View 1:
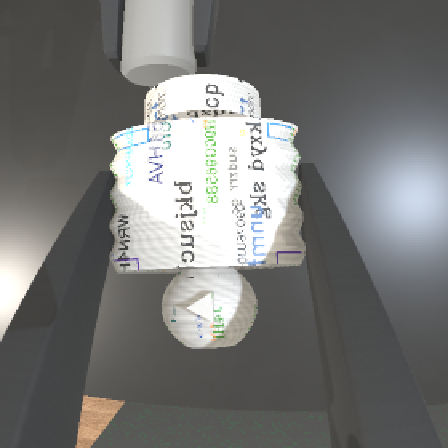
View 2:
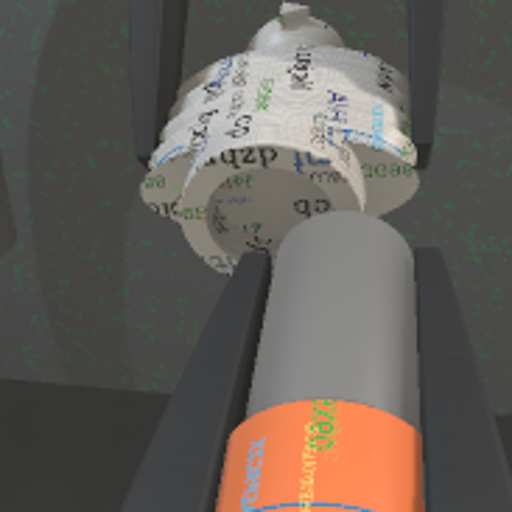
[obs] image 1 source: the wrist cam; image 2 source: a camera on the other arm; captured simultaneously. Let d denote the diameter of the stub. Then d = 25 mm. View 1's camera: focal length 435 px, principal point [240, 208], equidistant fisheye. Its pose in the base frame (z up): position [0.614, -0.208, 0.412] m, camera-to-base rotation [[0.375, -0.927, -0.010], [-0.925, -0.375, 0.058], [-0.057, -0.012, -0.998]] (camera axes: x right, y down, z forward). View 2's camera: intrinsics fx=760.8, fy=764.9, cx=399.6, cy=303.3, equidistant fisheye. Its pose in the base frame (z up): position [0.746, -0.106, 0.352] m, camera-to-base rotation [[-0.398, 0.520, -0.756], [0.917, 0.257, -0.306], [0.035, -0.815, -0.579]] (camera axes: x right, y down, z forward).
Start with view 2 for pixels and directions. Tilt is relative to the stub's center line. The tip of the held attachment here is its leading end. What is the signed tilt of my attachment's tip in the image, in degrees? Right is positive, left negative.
2°
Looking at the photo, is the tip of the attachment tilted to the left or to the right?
To the right.
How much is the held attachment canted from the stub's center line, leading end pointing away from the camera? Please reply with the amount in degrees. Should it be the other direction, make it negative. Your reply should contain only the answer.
+6
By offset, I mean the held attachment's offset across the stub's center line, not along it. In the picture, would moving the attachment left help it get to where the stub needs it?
No
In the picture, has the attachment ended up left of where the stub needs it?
Yes
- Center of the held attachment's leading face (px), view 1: [202, 100]
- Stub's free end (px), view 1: [158, 76]
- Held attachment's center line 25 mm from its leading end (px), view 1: [204, 177]
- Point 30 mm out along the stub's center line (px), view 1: [157, 165]
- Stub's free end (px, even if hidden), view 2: [345, 263]
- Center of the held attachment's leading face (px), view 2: [270, 221]
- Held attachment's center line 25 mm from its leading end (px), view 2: [282, 148]
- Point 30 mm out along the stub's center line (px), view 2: [352, 180]
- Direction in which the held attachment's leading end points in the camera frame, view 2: [0.03, 0.72, -0.70]
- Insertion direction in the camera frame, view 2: [0.01, 0.63, -0.78]
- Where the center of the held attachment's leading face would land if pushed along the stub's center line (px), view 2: [263, 253]
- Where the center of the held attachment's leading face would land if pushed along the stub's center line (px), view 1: [202, 70]
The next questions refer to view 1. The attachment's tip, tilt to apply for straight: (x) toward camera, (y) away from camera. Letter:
x
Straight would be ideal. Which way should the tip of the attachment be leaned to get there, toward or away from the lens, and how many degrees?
Toward the lens, 7°
